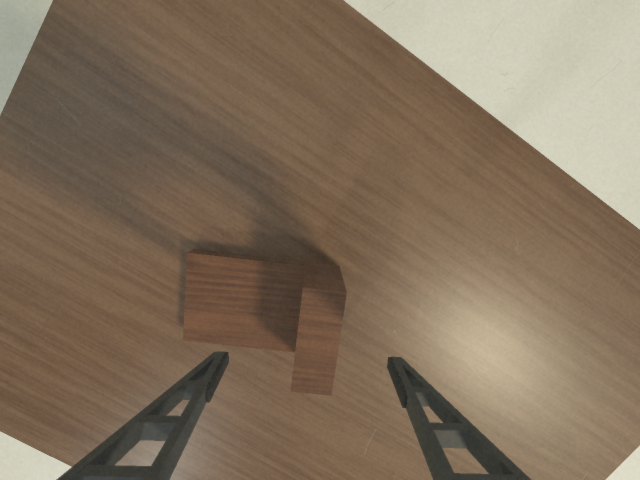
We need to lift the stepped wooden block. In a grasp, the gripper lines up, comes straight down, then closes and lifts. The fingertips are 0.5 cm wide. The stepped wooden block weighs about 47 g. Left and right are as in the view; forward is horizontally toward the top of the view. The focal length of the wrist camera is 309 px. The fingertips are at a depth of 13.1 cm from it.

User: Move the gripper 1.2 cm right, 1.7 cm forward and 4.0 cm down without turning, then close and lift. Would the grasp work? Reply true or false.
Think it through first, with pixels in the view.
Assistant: Open fingertips: (269, 285) and (394, 290)
Their height above the table: 1.7 cm
Way in: clear.
The fingers overlap it by 2.7 cm from their tips.
Width at the pads: 1.9 cm
Once gripped, the pads press on it about 5° from head-on.
Weight: about 47 g
Center of mass: (285, 312), 2.5 cm horizontally from the middle of where it's gripped
The pads can hold that.
Answer: true
